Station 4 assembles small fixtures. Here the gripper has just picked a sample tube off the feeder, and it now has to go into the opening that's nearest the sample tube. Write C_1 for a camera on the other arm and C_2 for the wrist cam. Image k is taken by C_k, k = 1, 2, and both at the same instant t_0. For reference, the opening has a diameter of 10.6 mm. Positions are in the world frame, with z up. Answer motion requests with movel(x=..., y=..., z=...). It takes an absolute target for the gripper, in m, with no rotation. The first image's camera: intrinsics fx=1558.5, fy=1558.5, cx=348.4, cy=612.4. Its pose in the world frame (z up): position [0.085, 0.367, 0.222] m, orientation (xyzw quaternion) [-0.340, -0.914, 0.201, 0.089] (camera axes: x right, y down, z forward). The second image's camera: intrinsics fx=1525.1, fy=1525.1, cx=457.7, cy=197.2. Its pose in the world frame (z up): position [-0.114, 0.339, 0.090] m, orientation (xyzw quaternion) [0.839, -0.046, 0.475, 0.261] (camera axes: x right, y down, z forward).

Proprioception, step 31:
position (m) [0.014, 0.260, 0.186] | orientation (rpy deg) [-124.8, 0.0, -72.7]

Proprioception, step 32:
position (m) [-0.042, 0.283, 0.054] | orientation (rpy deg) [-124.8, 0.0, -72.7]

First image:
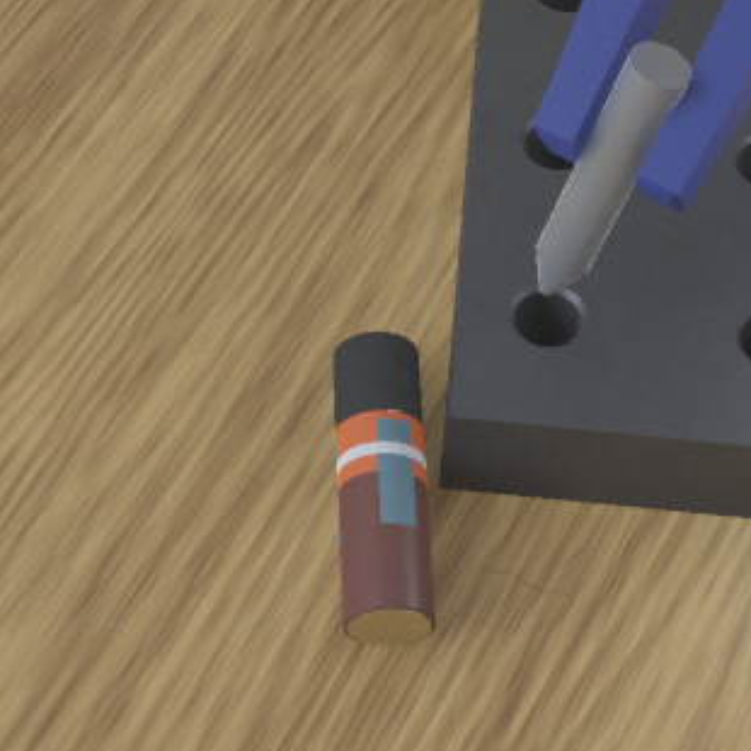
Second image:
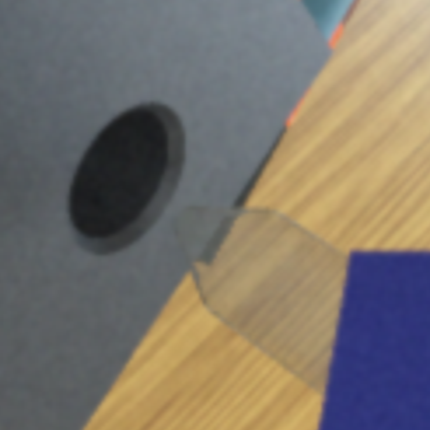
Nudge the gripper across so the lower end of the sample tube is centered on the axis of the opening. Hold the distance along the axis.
movel(x=-0.042, y=0.284, z=0.054)
